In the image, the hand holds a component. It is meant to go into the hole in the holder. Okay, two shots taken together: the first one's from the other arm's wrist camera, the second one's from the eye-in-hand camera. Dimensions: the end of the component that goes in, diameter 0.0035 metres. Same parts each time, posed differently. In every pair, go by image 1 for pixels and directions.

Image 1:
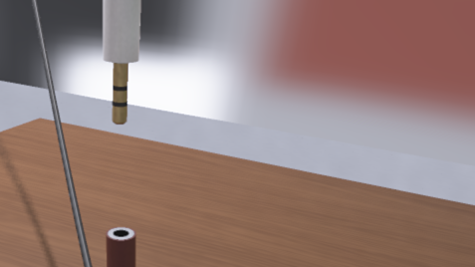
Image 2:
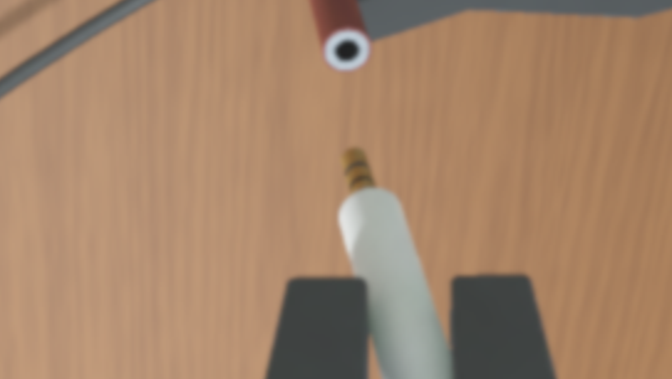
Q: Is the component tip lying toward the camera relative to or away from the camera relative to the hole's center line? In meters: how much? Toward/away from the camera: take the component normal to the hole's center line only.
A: away, 0.0032 m
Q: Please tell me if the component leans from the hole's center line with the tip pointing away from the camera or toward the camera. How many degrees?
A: away, 1°
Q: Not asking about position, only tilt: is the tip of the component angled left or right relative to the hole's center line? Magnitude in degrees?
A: left, 1°
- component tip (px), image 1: (119, 123)
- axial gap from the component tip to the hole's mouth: 0.0273 m

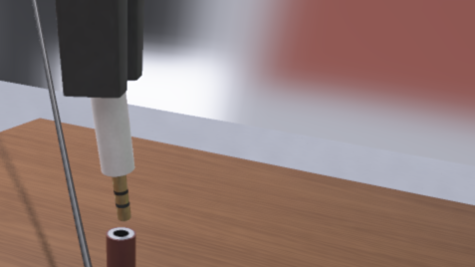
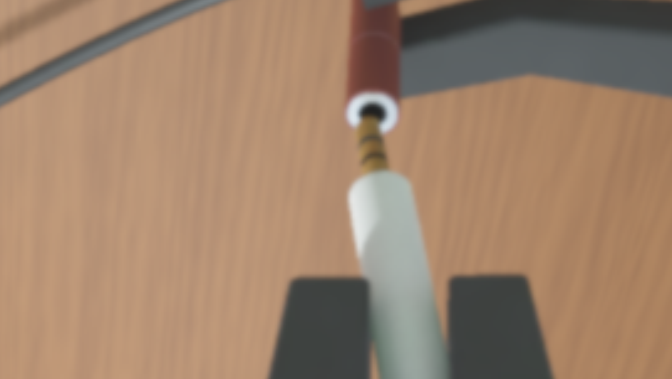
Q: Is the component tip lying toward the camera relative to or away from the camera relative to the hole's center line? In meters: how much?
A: away, 0.0004 m
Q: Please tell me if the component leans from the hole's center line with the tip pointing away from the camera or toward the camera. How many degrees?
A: away, 7°
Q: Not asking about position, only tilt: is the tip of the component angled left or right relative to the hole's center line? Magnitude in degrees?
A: right, 6°
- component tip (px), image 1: (124, 219)
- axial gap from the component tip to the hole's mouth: 0.0039 m
